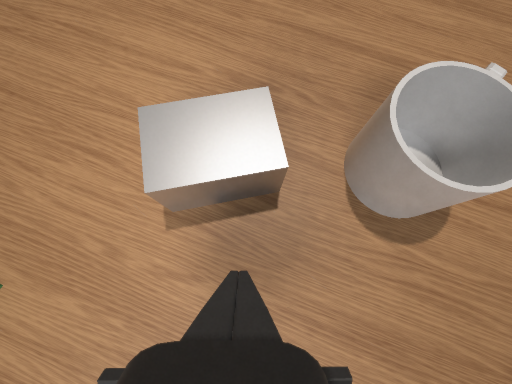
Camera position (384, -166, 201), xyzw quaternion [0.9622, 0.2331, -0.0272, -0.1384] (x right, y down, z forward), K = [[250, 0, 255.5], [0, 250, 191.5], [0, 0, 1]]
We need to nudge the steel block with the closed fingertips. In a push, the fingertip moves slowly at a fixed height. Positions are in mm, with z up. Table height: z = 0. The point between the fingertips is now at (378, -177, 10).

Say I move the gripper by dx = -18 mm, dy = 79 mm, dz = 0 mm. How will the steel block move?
It slides, and turns counterclockwise by about 20° (seen from above).
